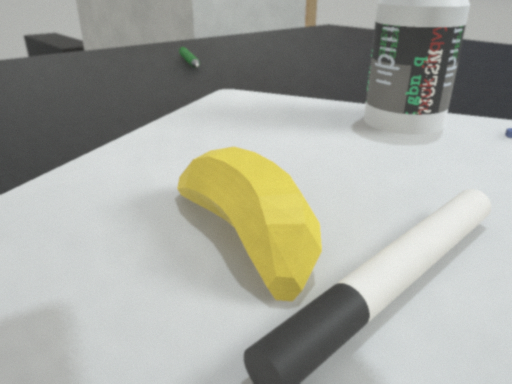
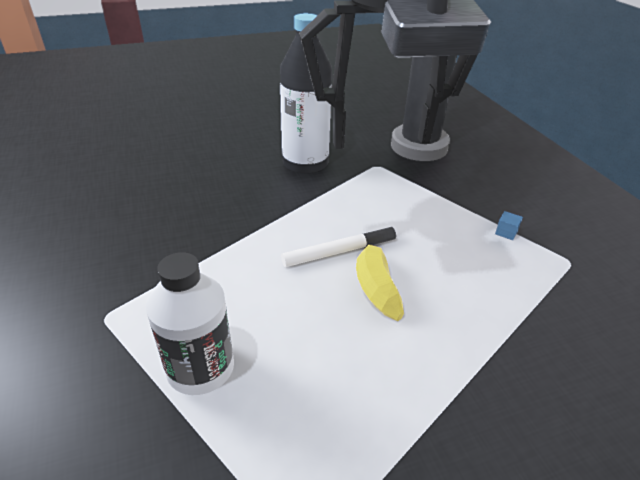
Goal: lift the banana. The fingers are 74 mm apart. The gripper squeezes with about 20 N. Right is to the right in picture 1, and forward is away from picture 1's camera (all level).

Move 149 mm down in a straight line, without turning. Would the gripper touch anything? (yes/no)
no
